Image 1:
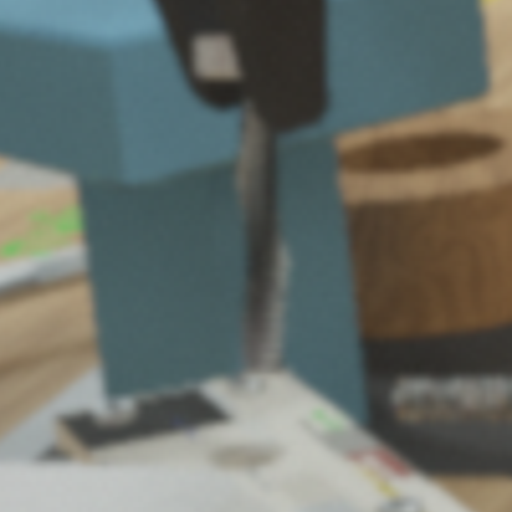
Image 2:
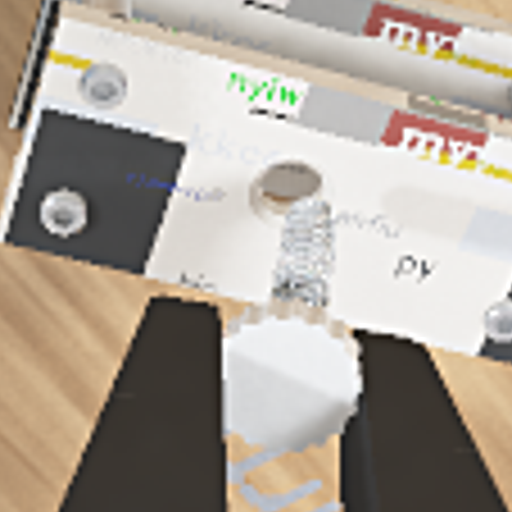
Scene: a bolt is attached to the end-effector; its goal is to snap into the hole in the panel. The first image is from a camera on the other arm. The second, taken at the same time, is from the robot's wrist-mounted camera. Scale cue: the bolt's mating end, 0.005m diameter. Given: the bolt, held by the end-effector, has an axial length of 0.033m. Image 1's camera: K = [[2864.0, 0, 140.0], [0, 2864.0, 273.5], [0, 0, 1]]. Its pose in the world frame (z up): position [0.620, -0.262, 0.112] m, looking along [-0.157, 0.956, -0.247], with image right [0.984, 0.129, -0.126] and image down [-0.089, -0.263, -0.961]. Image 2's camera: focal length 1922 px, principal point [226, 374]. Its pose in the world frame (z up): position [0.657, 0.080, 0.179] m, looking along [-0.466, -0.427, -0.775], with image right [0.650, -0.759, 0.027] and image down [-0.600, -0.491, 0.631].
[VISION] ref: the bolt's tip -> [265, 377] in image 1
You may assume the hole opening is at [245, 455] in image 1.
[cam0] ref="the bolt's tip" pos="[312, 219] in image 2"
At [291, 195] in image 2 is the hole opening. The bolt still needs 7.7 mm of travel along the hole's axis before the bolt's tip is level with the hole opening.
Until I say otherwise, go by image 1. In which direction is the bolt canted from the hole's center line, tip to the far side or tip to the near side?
near side
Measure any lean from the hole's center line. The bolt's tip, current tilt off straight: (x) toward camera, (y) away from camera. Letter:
x
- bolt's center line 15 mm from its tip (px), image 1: [261, 223]
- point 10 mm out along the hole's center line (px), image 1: [233, 358]
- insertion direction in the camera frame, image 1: [0.13, 0.96, 0.25]
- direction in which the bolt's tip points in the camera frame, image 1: [0.03, 1.00, 0.03]
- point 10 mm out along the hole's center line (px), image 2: [297, 256]
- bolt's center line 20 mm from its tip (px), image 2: [296, 313]
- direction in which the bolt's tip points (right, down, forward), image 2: [0.11, -0.46, 0.88]
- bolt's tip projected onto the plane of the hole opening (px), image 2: [307, 173]
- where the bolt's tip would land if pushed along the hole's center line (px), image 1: [275, 451]
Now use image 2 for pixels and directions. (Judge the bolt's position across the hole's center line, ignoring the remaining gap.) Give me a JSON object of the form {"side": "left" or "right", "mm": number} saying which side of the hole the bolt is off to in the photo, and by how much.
{"side": "right", "mm": 1.8}
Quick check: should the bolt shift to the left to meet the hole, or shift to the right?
It should shift to the left.
